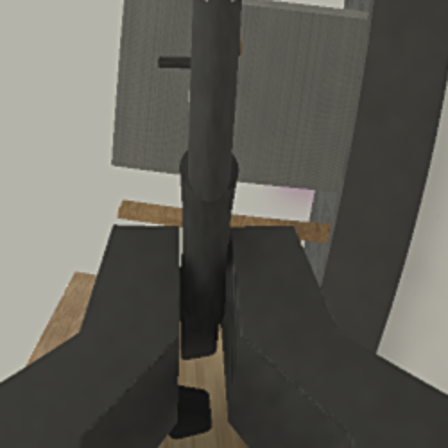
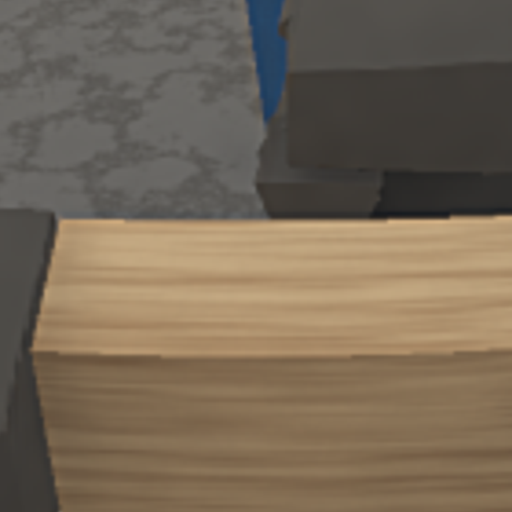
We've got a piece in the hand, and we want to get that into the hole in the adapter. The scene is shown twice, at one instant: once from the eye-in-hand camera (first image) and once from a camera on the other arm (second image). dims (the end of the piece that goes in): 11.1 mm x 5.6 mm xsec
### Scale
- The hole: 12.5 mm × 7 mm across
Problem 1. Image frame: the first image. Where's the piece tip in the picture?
(199, 335)

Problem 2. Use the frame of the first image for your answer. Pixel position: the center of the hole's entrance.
(189, 410)

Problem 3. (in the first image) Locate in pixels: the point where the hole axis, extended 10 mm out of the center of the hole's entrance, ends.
(189, 370)

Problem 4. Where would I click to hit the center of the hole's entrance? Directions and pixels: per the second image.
(407, 281)

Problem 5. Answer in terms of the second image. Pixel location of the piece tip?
(318, 208)

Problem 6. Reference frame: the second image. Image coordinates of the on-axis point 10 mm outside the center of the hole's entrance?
(394, 202)

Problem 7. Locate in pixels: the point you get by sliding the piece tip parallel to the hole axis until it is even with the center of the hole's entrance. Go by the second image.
(325, 299)

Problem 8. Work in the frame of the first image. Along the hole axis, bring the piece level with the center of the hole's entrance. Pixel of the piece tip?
(198, 383)

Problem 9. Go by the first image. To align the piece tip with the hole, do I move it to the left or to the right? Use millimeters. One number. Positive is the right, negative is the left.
-1.5

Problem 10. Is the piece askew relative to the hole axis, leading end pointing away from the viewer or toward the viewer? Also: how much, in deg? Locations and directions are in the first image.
Away, 7.5°

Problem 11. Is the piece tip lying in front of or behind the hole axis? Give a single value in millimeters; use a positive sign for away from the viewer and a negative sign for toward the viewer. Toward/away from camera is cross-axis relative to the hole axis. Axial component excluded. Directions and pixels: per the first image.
6.4

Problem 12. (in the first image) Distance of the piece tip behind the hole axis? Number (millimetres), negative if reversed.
6.4

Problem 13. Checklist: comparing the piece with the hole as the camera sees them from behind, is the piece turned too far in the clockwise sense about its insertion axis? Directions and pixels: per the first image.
Yes

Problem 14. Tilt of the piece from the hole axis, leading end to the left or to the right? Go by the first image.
Left

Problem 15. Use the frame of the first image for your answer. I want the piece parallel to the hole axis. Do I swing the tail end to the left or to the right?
Left

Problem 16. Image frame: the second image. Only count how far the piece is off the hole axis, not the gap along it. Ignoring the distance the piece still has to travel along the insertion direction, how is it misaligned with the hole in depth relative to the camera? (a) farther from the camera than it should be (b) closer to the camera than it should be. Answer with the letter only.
a

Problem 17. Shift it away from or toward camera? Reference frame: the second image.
Toward
